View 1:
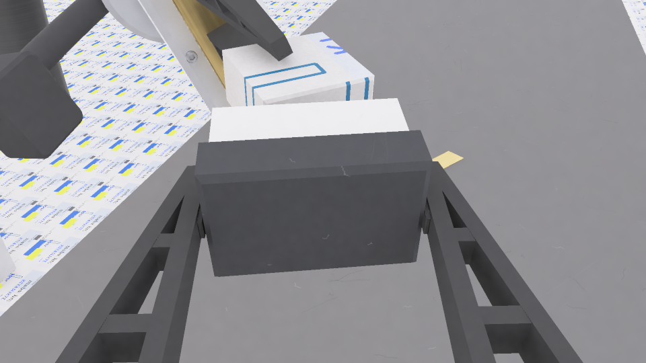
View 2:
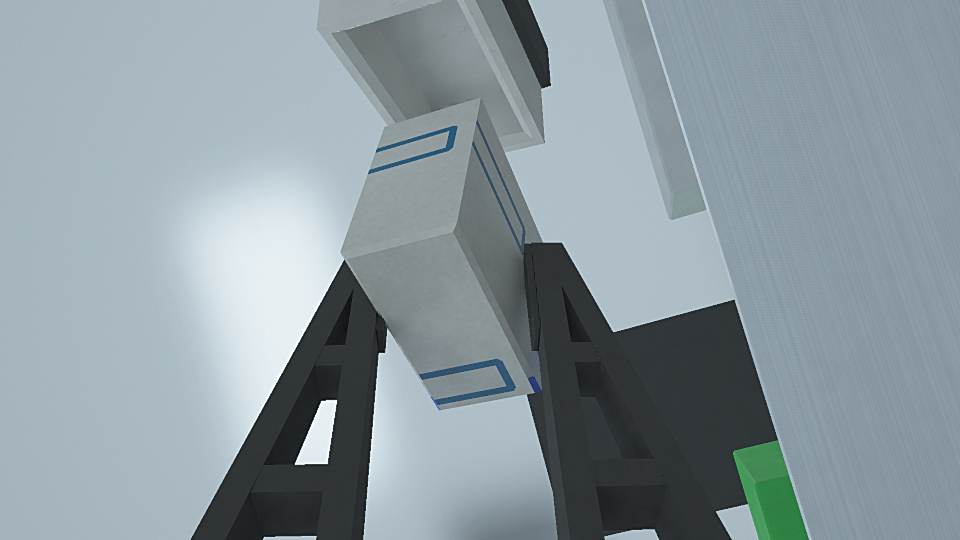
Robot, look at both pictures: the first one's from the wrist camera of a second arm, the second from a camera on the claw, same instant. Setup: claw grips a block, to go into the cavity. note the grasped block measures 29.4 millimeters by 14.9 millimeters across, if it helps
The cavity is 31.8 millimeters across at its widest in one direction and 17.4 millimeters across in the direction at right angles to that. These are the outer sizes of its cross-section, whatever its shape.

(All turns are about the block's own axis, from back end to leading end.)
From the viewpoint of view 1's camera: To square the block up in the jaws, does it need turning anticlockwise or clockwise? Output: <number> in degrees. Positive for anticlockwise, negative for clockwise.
+22
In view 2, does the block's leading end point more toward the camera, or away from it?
Away
